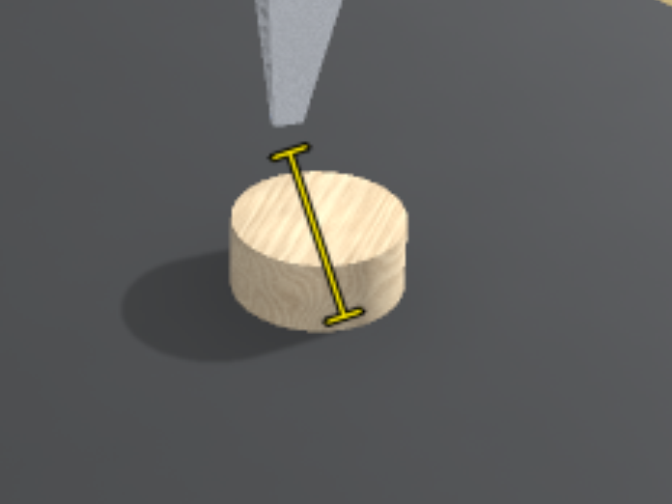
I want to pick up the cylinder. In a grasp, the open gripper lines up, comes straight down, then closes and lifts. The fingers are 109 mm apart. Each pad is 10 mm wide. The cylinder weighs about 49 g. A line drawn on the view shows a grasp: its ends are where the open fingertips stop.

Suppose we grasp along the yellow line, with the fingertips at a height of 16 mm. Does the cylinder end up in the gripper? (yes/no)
yes
